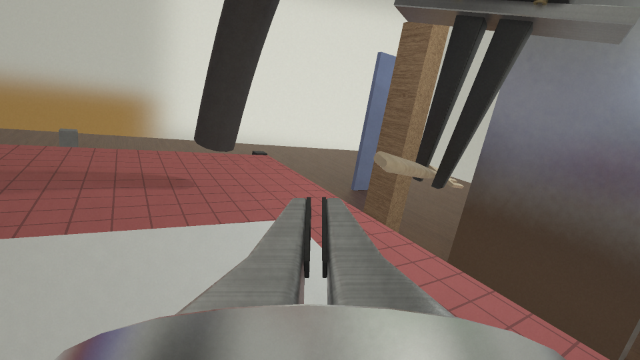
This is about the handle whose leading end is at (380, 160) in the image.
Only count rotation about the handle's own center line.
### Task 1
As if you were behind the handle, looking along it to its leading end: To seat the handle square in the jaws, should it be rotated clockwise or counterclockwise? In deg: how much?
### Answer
18° clockwise
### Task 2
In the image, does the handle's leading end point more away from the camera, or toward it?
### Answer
Toward
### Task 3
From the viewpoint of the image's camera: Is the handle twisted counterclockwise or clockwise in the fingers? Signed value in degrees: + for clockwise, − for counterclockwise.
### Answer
18
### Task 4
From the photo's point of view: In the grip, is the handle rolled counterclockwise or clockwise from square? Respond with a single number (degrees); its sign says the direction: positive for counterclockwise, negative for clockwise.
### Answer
-18
